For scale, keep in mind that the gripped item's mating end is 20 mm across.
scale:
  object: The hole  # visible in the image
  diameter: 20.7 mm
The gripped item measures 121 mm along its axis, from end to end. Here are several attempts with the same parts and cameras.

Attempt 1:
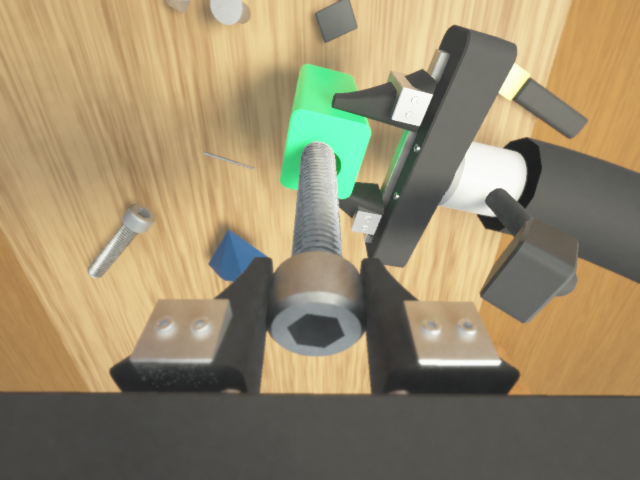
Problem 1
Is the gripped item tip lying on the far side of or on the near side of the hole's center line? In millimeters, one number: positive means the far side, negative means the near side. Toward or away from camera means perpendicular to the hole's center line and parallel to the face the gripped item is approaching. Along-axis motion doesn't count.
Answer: -7.0
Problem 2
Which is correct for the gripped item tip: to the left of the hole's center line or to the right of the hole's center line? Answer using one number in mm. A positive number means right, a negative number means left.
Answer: -3.8
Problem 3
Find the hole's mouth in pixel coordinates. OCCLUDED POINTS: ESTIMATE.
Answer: (324, 166)

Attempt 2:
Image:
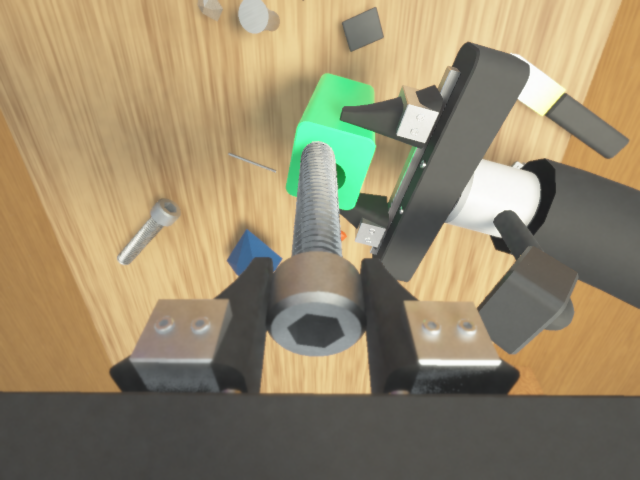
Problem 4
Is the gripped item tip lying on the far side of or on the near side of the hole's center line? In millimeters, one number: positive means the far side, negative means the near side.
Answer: -11.8
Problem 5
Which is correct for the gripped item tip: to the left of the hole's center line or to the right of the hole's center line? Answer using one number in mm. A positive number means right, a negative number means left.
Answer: -9.2
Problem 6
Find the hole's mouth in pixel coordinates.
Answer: (328, 177)

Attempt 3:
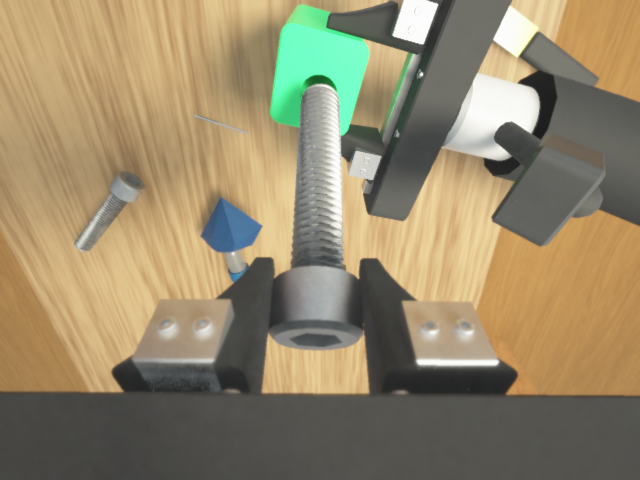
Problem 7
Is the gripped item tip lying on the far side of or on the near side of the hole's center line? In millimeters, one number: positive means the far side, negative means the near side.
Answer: -1.5
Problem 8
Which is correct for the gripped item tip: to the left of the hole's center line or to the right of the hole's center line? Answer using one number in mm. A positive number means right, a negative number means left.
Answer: +0.9
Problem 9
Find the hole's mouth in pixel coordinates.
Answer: (318, 94)

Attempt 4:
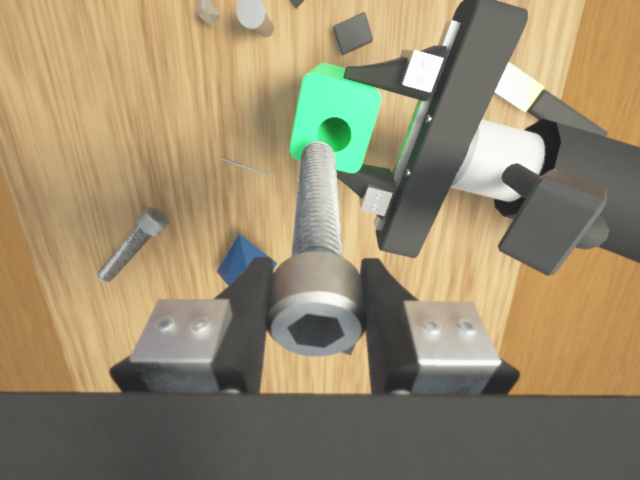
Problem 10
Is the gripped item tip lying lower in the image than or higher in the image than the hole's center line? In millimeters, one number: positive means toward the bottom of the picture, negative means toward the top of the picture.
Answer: +9.8
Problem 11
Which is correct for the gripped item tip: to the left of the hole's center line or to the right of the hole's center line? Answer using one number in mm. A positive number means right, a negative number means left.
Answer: -9.0
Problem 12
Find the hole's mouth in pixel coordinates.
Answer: (334, 134)

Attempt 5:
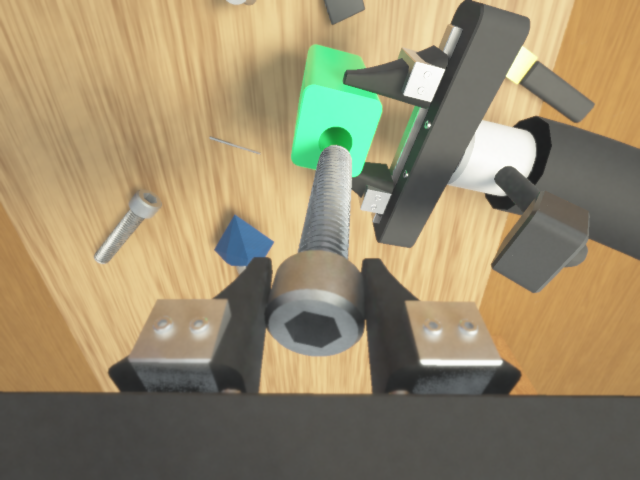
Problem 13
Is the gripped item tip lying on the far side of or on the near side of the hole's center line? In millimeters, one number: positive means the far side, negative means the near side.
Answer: +5.2
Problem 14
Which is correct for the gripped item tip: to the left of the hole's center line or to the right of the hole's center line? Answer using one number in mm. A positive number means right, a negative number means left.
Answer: -0.9
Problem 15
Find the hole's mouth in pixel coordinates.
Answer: (335, 143)

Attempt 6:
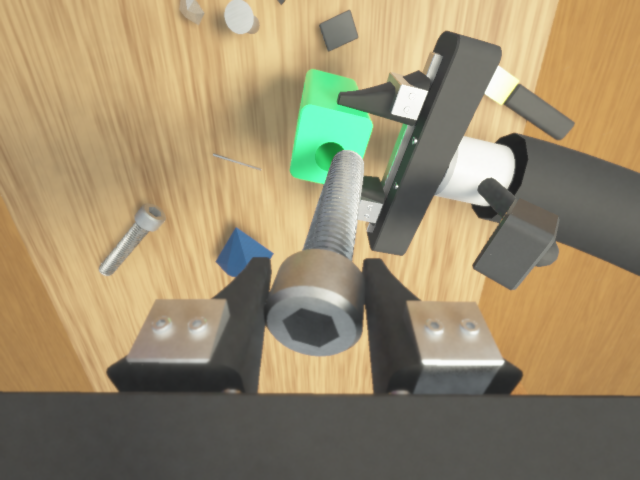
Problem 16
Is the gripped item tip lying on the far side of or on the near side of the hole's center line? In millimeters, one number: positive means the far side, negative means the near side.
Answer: -4.4
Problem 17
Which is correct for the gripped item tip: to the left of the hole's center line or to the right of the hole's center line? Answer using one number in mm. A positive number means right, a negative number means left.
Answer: +10.0
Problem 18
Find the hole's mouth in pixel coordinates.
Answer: (330, 157)
